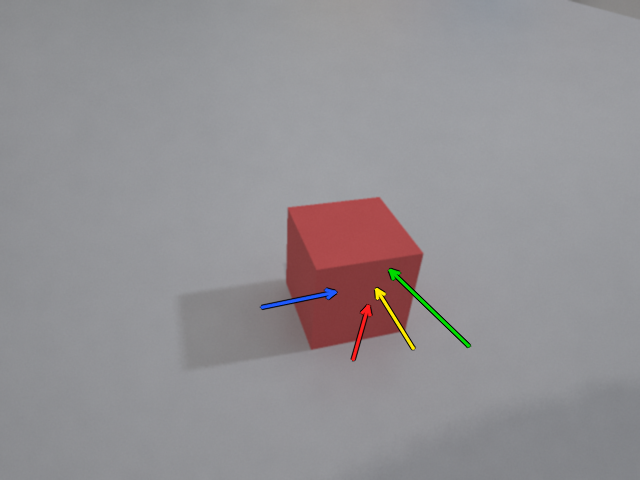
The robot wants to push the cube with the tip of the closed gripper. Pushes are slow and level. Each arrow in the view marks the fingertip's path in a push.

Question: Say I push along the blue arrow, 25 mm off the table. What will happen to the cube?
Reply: It slides, and turns counterclockwise by about 15° (seen from above).
